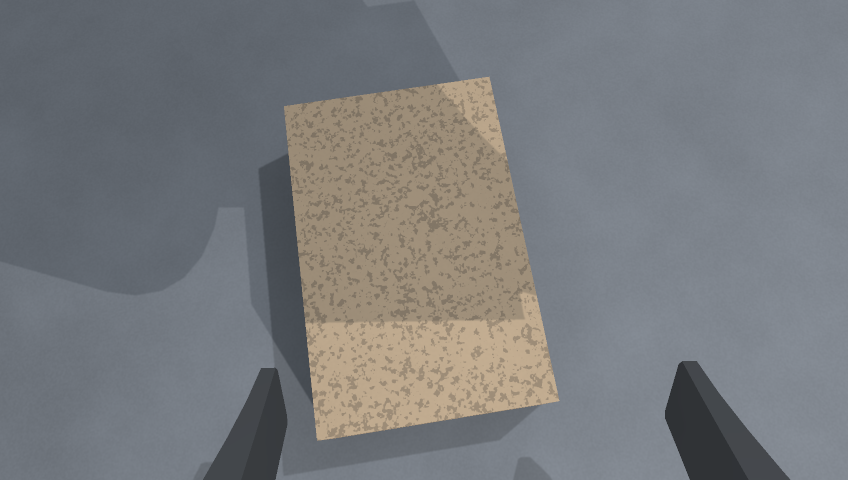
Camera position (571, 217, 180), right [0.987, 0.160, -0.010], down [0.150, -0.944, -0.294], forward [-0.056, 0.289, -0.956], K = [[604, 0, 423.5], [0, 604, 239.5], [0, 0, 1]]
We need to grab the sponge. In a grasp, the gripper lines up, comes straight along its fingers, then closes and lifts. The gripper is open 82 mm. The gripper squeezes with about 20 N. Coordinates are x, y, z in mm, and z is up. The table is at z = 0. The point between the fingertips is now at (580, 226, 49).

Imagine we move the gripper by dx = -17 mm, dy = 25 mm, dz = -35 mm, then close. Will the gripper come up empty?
No.

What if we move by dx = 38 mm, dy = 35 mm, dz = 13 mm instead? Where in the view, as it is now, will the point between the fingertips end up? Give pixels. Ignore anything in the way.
(691, 243)

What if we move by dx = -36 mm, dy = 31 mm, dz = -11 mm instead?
(346, 241)

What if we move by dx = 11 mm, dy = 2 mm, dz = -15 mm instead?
(518, 395)

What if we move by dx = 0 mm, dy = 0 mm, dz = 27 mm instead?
(488, 381)

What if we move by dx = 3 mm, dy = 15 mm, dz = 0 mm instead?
(497, 324)
